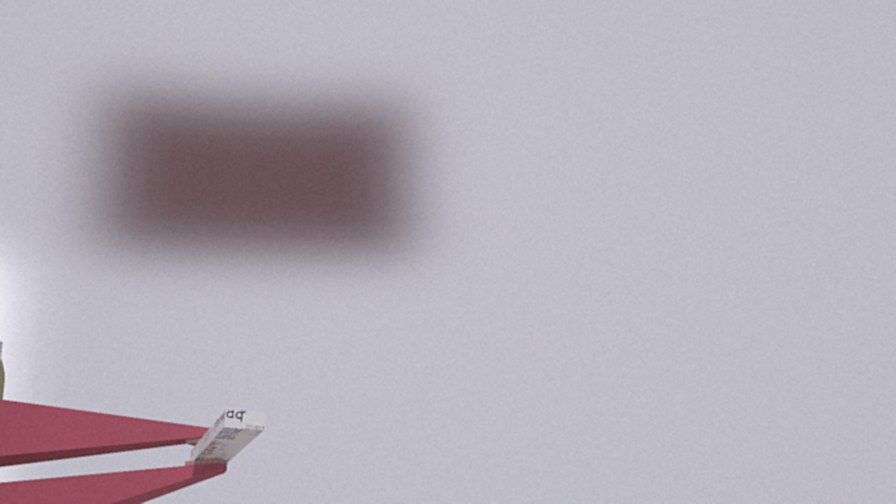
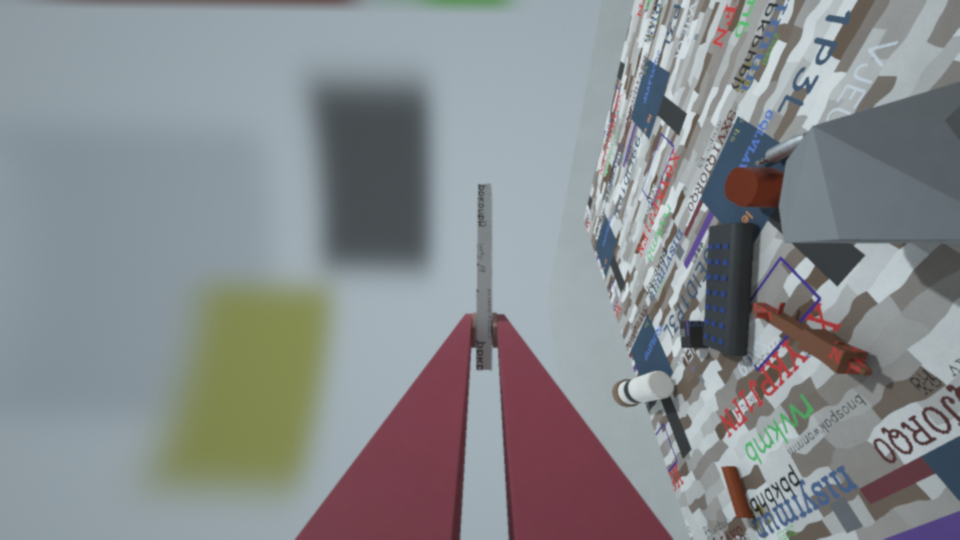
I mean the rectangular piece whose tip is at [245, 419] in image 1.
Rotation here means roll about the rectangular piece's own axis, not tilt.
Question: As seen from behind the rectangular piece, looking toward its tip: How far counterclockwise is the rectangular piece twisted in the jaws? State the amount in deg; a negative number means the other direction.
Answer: 4

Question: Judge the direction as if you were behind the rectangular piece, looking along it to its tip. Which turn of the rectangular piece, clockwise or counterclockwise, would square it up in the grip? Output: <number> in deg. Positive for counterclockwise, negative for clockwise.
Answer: -4

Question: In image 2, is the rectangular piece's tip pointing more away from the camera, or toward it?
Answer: Away

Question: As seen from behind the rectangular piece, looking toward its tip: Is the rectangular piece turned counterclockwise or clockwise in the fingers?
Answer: Counterclockwise
